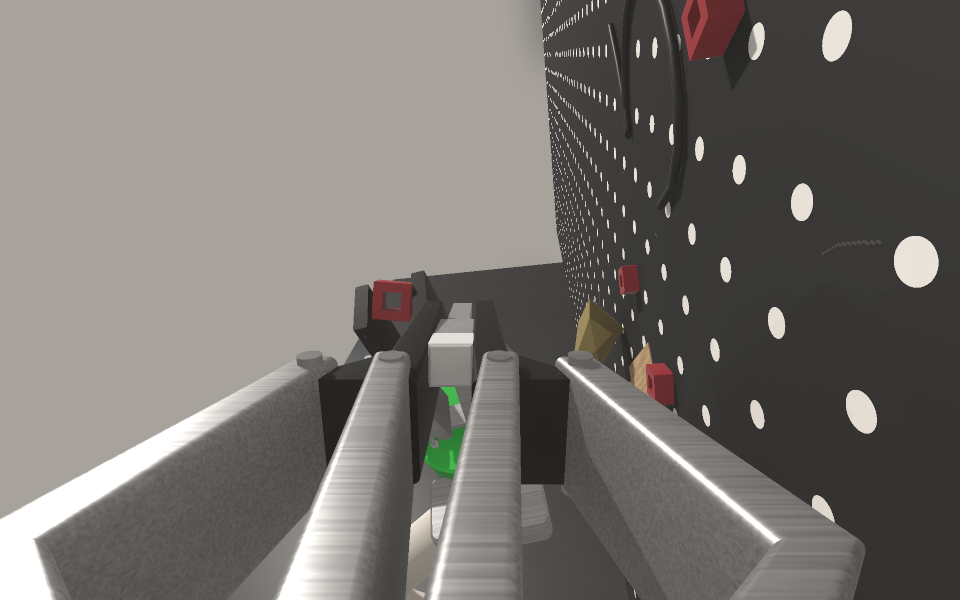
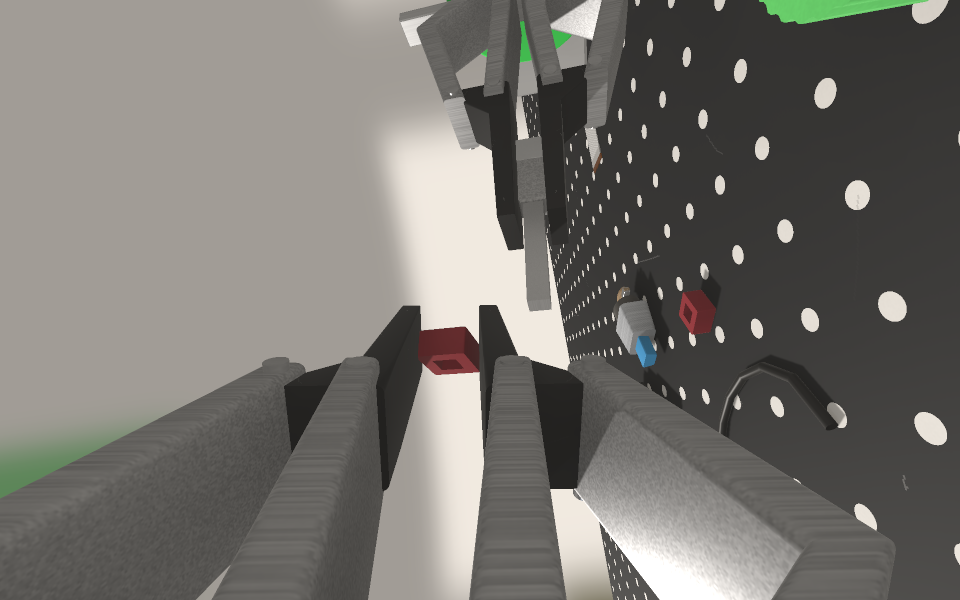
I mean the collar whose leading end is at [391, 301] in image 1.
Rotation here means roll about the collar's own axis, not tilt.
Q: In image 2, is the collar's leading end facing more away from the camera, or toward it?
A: away
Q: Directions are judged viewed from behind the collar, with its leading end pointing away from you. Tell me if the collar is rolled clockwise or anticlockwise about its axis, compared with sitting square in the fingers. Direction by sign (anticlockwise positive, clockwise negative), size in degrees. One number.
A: 19
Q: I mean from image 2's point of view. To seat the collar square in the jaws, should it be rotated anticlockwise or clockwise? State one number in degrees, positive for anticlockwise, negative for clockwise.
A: -19
